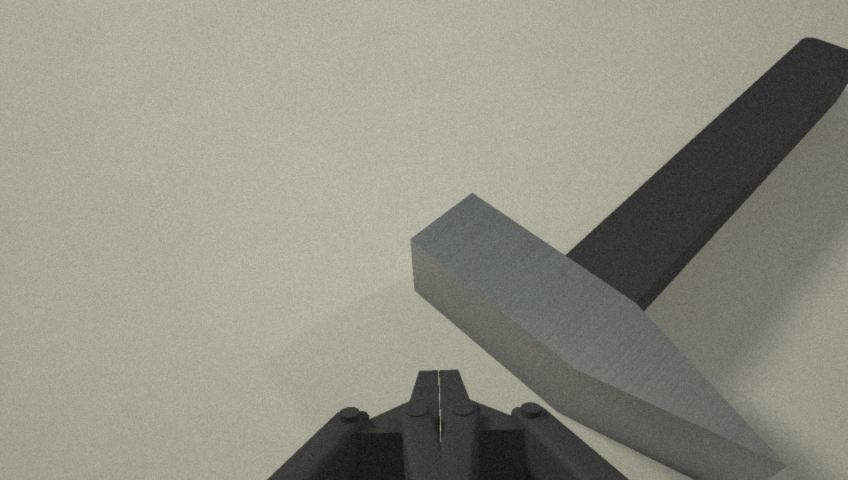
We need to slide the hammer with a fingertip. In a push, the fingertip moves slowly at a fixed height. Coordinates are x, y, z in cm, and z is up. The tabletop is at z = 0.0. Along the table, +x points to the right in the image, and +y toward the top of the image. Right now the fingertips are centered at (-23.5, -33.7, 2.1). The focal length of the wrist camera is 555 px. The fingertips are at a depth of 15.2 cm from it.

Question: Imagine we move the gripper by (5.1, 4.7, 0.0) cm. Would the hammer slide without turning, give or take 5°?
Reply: Yes

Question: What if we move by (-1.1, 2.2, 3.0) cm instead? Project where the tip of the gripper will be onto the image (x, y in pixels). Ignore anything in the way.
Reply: (394, 281)
